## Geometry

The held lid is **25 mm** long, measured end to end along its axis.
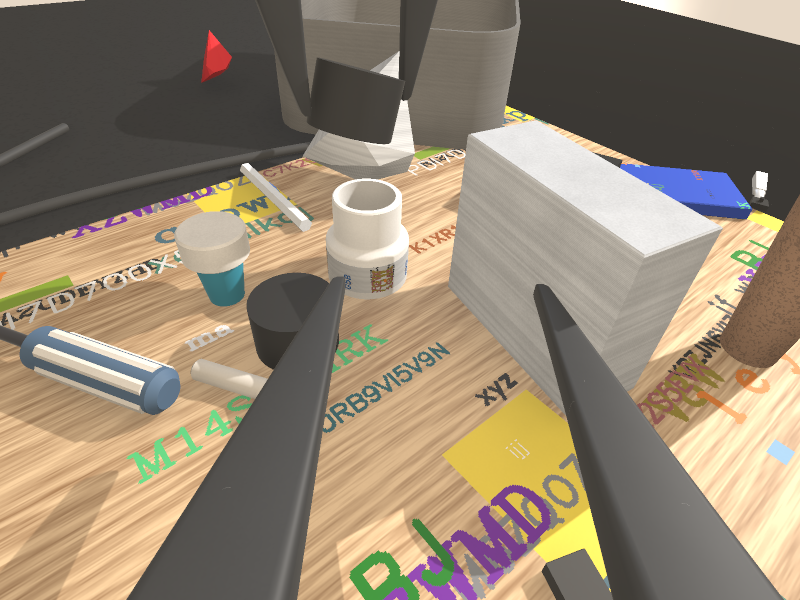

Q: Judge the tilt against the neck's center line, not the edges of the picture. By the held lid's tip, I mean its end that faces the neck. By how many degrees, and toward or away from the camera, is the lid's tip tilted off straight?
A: 16 degrees, toward the camera.
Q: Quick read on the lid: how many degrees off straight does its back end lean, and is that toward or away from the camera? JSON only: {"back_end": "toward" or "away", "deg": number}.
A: {"back_end": "away", "deg": 16}
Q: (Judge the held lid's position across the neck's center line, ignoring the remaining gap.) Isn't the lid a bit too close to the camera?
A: No
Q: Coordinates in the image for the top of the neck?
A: (367, 195)
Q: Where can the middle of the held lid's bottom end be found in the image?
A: (349, 132)
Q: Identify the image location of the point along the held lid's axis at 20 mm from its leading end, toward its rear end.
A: (359, 81)
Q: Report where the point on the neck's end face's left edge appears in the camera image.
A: (333, 195)
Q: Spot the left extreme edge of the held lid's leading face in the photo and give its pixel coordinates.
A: (306, 121)
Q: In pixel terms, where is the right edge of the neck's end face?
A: (400, 194)
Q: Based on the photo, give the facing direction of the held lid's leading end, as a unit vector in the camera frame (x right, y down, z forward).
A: [-0.24, 0.88, 0.41]
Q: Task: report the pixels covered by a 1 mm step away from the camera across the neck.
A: 1.1
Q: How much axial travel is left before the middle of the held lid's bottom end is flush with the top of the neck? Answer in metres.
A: 0.0279 m
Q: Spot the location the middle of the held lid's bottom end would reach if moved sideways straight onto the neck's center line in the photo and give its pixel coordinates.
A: (366, 136)
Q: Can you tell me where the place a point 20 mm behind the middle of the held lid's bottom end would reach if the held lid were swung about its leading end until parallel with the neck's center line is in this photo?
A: (347, 83)
